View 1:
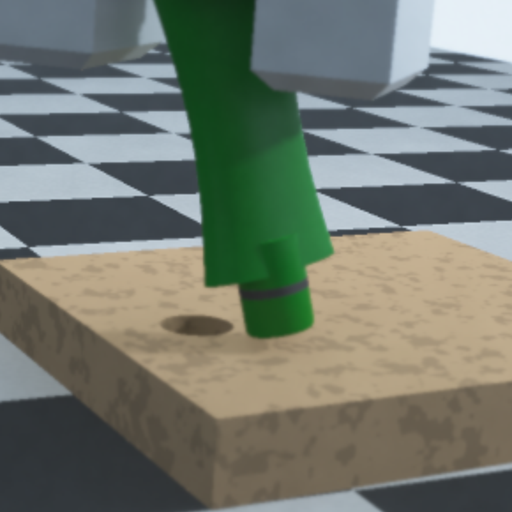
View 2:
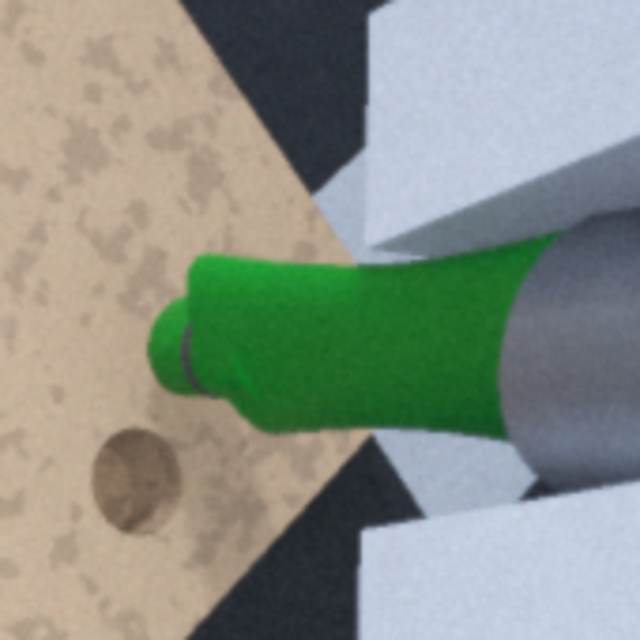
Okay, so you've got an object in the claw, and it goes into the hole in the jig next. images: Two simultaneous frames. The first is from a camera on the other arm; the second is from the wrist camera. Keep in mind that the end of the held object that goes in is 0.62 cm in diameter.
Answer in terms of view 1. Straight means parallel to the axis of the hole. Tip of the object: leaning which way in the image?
Right
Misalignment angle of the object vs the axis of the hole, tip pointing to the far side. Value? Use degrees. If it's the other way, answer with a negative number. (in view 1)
-1
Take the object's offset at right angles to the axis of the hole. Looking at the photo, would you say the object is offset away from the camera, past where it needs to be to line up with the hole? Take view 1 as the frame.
No
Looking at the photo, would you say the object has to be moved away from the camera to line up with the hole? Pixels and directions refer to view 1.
Yes
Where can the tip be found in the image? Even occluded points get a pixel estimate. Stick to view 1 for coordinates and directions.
(280, 328)
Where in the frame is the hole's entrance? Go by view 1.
(196, 325)
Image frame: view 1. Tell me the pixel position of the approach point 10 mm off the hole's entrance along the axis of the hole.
(201, 218)
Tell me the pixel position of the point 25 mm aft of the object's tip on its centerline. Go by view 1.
(232, 47)
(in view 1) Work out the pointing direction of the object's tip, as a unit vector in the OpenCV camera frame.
[0.18, 0.96, 0.23]
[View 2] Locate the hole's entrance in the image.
(137, 482)
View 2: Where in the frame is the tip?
(186, 345)
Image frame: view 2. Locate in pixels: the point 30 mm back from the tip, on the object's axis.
(597, 353)
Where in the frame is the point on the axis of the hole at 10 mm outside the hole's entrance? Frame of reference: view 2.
(238, 459)
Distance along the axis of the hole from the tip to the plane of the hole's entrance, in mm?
1.5 mm
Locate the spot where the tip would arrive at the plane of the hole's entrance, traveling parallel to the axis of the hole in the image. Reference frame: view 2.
(172, 350)
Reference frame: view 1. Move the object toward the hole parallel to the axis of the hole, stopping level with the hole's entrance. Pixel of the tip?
(279, 344)
